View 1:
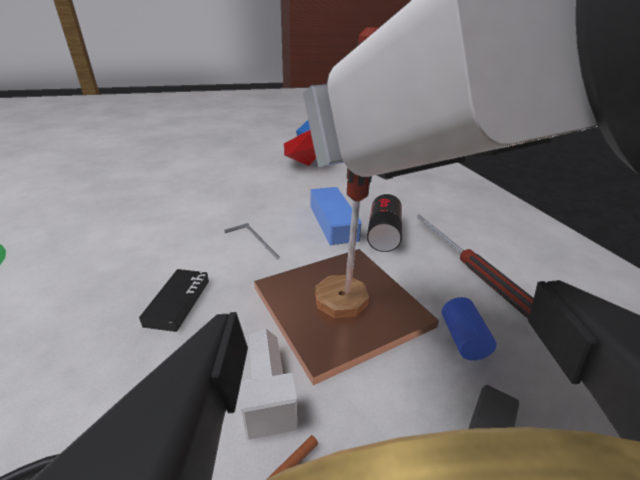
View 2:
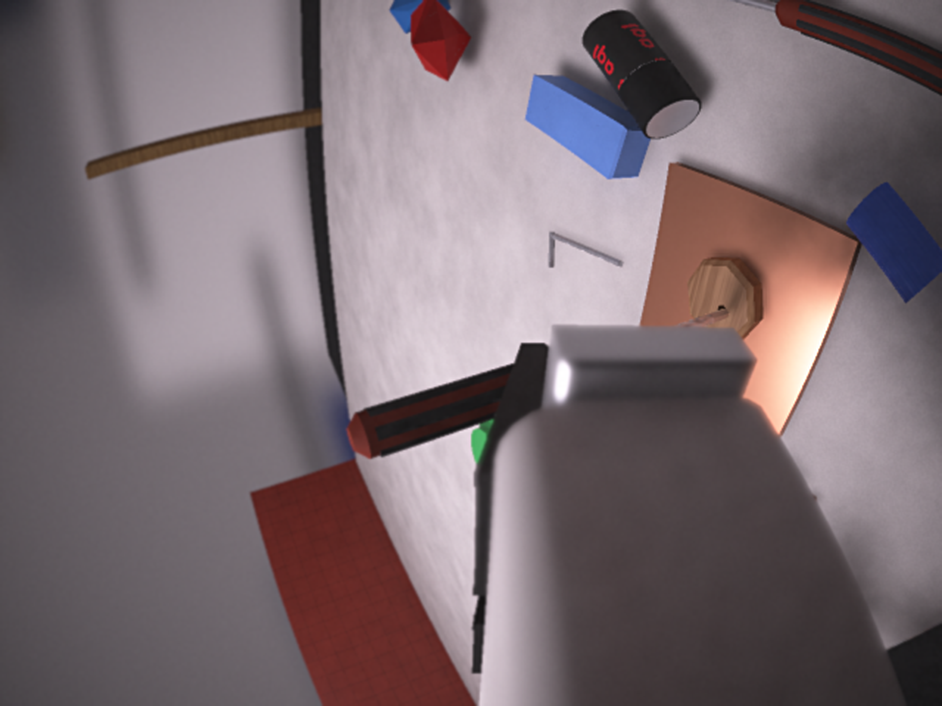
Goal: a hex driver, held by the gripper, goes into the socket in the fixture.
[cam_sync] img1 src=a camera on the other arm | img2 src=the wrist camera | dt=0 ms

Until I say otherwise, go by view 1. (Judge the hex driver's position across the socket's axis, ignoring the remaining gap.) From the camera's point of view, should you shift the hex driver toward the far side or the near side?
The far side

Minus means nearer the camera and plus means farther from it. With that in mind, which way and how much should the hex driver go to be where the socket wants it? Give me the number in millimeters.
+2.0 mm

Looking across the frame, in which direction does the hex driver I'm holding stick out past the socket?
To the right.
